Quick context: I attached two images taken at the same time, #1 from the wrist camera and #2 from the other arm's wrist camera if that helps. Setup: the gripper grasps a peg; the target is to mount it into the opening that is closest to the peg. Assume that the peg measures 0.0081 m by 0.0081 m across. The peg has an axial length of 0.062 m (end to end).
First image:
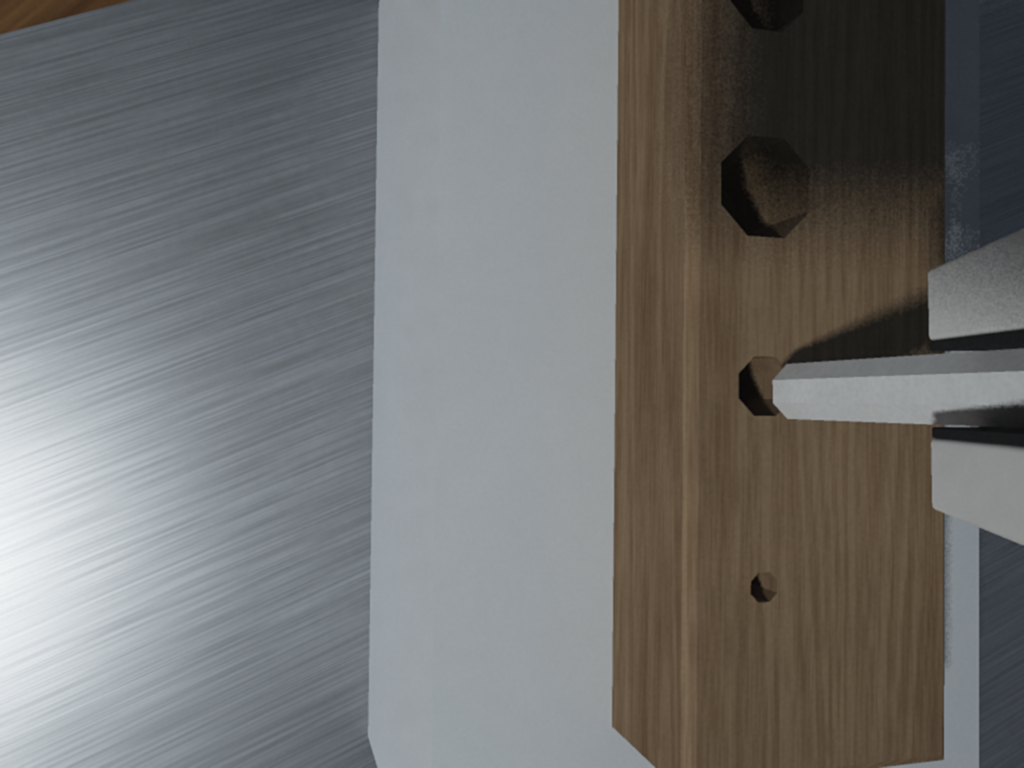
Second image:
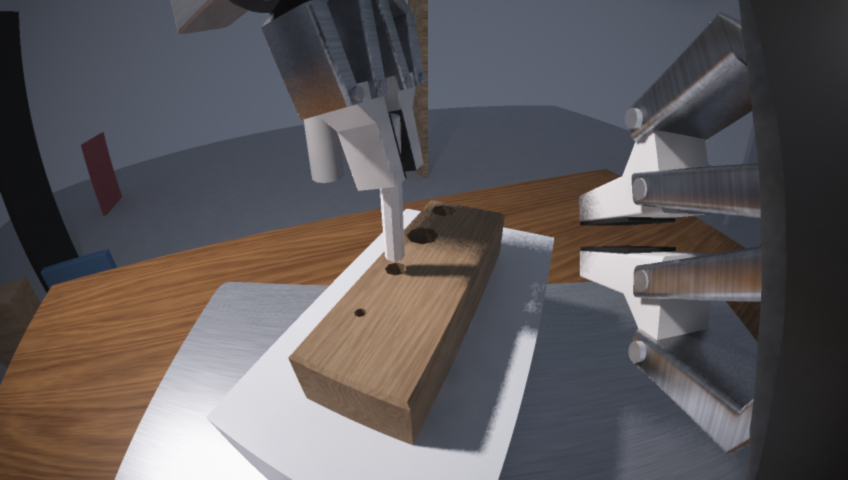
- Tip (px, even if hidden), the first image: (794, 391)
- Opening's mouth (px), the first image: (765, 386)
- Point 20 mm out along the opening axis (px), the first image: (846, 384)
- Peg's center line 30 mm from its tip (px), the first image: (944, 389)
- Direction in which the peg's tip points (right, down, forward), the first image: [-0.27, 0.02, 0.96]
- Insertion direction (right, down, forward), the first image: [-0.27, 0.02, 0.96]
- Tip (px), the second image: (395, 257)
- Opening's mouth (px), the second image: (395, 268)
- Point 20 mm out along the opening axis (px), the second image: (393, 231)
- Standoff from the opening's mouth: 7 mm
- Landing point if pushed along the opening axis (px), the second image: (395, 270)
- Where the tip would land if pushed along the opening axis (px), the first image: (767, 391)
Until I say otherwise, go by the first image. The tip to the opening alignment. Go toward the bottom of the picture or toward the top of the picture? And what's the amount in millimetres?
Up, 1 mm
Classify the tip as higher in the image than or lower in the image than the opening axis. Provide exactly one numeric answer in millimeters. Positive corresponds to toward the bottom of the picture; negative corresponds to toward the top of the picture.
1
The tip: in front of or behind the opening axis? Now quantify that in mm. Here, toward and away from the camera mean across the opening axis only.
0 mm
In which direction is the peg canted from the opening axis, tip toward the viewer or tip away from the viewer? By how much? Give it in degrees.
0 degrees
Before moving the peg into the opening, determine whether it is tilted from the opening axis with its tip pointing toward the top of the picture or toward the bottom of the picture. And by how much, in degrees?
0 degrees
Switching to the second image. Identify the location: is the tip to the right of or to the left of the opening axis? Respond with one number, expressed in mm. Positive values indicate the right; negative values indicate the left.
0
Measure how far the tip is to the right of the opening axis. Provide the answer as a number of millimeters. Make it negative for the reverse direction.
0
